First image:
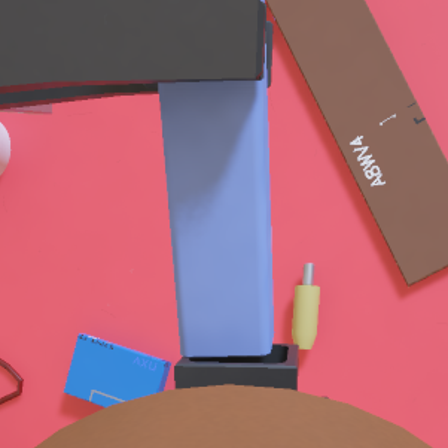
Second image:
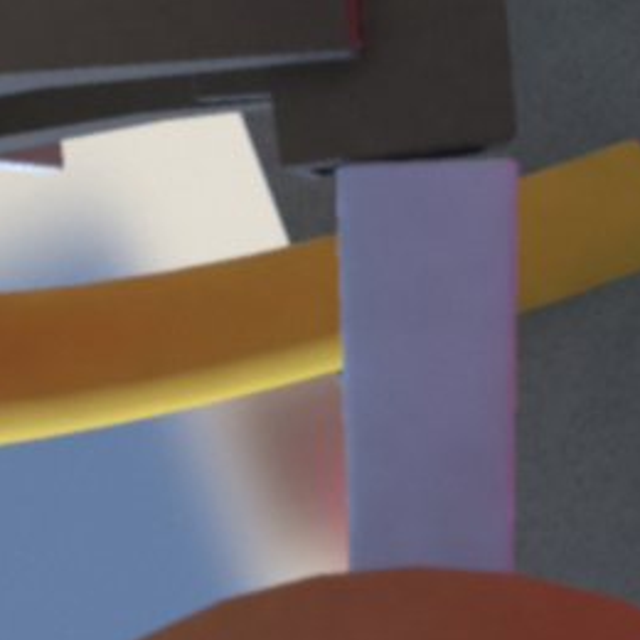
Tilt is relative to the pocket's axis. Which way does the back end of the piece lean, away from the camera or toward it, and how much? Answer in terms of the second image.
Toward the camera, 2 degrees.
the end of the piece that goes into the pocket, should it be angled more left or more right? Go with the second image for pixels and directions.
left
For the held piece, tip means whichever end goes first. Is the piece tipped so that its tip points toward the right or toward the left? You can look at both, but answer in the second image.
Its tip points toward the right.
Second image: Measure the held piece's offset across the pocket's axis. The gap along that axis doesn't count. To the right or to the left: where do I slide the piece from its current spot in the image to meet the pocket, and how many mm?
To the left, 2.6 mm
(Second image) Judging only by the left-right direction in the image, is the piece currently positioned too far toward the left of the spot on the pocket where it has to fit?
No
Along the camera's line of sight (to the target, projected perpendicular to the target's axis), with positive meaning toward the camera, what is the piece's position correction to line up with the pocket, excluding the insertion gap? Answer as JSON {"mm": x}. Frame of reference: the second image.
{"mm": -2.7}
